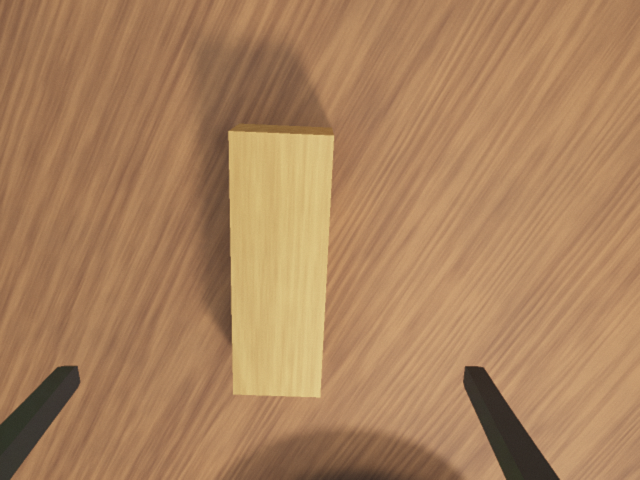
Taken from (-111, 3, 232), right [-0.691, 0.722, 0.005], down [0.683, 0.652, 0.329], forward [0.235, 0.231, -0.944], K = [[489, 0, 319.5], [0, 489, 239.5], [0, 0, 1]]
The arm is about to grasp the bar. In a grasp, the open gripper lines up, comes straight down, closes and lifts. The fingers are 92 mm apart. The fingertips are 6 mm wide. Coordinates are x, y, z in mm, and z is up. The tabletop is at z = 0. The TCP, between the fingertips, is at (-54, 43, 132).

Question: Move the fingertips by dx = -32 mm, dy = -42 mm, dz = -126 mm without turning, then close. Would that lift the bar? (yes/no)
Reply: no

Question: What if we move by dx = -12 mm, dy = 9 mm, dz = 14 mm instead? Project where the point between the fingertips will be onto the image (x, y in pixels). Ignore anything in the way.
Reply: (334, 403)

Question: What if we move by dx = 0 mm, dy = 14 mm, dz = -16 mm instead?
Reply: (314, 368)

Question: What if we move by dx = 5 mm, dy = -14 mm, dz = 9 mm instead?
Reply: (203, 373)

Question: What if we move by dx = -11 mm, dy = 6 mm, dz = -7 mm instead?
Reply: (321, 344)

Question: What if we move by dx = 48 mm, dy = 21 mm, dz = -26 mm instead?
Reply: (228, 457)

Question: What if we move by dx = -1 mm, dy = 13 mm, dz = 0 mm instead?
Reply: (316, 403)

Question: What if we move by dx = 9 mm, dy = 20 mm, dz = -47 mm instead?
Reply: (309, 343)
